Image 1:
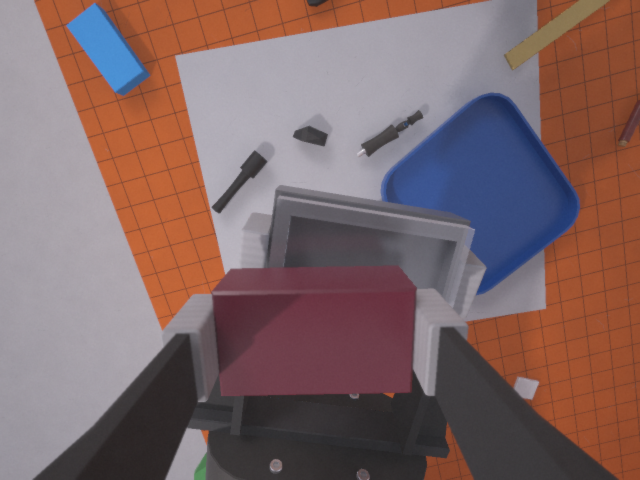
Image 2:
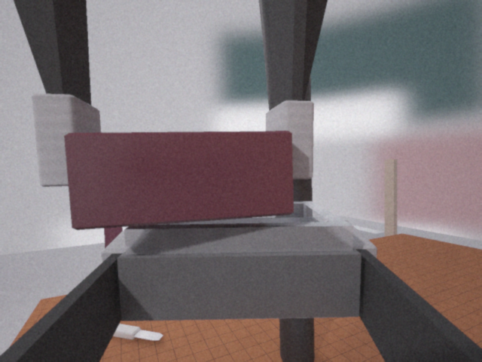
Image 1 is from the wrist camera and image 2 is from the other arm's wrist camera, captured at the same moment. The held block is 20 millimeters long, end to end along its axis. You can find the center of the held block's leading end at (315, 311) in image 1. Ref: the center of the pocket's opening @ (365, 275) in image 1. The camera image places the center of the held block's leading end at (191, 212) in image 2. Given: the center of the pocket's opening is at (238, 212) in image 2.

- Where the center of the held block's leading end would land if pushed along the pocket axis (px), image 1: (315, 307)
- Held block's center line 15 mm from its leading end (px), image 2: (188, 157)

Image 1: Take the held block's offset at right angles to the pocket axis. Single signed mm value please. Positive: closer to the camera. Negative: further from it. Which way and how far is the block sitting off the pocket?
-7.0

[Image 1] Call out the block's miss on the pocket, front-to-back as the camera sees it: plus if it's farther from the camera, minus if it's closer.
+7.0 mm
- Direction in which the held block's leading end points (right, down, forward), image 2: [0.04, 1.00, 0.07]
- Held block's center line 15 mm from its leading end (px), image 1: (315, 335)
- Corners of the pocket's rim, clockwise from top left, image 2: (147, 224), (173, 205), (303, 203), (330, 221)
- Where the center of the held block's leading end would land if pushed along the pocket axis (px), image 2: (191, 222)

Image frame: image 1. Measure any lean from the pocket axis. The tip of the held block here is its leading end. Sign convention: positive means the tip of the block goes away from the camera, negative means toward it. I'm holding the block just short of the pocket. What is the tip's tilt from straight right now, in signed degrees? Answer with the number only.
2

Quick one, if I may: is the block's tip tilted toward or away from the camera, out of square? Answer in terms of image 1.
Away
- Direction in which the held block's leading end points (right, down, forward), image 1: [0.00, -0.23, 0.97]

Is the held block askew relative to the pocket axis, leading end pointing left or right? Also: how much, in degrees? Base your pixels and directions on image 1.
0°
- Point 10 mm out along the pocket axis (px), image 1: (370, 288)

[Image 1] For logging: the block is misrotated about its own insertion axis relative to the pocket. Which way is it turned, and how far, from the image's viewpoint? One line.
counterclockwise 10 degrees

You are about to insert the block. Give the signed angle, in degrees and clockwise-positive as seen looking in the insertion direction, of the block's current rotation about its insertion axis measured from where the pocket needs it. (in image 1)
-10°
